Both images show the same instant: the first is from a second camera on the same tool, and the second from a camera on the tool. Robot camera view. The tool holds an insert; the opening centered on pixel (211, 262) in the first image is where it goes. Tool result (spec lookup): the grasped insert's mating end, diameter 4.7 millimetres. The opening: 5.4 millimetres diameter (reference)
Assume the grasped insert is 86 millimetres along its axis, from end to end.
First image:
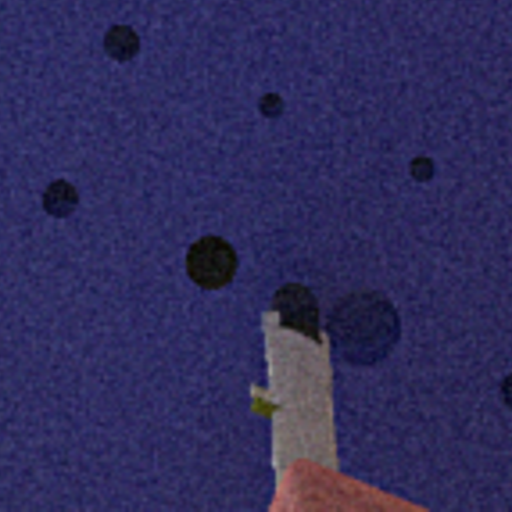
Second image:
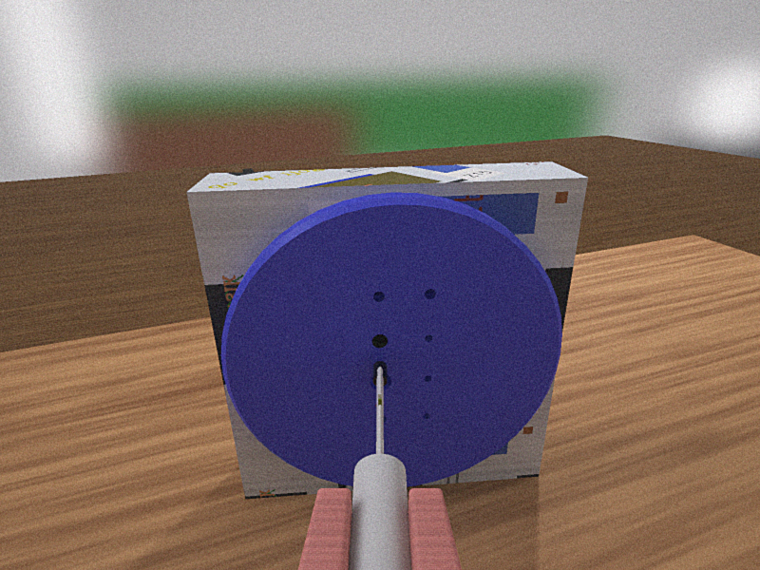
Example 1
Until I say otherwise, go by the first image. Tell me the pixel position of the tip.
(293, 305)
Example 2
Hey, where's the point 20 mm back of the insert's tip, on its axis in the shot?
(302, 409)
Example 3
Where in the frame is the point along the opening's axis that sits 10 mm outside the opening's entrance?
(210, 299)
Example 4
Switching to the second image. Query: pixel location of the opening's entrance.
(379, 341)
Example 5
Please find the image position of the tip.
(380, 366)
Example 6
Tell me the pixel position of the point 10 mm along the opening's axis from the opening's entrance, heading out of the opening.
(382, 357)
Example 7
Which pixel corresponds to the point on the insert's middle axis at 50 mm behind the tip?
(380, 488)
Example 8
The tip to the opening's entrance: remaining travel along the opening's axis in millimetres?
1 mm
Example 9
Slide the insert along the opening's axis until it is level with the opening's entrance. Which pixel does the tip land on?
(379, 363)
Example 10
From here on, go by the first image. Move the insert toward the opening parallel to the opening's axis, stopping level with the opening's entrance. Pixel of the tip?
(293, 299)
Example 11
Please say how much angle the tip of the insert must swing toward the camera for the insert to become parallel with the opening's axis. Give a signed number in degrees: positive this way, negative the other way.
-5
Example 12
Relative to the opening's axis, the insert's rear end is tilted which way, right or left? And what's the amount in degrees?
0°
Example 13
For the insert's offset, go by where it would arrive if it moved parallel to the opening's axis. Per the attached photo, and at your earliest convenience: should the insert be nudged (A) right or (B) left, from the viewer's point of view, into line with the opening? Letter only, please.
B
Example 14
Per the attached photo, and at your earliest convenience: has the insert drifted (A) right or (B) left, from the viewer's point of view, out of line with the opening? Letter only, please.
A
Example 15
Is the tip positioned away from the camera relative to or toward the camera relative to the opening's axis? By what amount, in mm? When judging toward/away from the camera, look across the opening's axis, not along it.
Away, 4 mm
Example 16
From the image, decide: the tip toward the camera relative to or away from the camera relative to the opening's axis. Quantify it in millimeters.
Away, 4 mm
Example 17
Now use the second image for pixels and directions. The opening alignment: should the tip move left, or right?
Right
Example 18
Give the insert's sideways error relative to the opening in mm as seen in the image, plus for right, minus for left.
-1 mm
